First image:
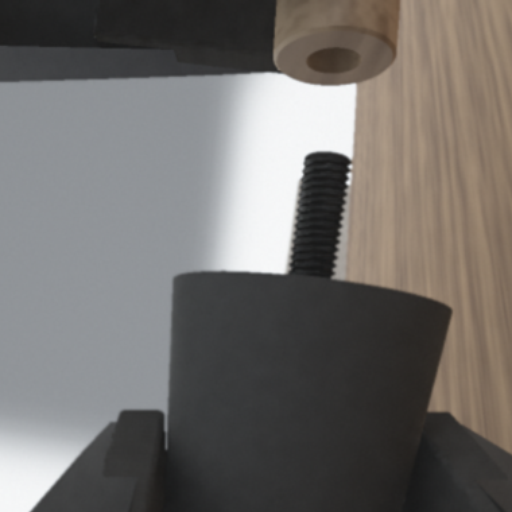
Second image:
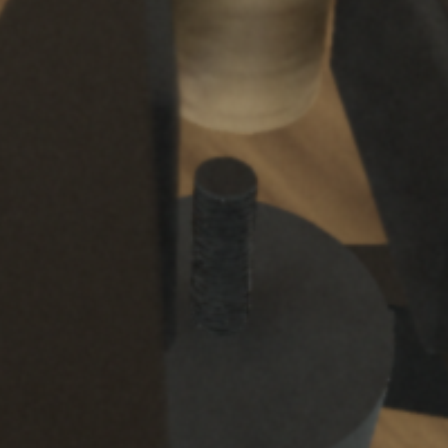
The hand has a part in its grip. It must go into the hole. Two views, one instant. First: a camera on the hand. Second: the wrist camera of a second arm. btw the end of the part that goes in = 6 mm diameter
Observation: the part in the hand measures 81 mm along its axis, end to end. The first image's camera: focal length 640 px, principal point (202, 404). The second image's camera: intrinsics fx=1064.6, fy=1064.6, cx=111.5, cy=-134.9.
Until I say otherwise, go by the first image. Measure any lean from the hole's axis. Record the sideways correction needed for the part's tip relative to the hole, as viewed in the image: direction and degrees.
Left, 4°

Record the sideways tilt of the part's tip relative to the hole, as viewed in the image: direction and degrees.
Right, 4°

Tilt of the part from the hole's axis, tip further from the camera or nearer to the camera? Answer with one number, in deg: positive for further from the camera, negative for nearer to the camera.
1

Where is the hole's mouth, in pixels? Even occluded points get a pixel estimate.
(333, 61)

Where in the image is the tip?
(327, 158)

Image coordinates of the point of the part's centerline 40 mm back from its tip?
(281, 481)

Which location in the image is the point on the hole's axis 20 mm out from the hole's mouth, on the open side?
(322, 228)

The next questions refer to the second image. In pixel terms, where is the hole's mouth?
(234, 77)

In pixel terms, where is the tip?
(225, 175)

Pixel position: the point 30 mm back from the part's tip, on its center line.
(214, 405)

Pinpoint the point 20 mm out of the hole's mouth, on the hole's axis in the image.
(220, 241)

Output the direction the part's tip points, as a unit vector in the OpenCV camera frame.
[0.00, -0.91, -0.41]

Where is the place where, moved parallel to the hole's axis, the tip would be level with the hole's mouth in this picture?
(233, 76)

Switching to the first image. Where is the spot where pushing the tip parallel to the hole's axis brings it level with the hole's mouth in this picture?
(334, 61)
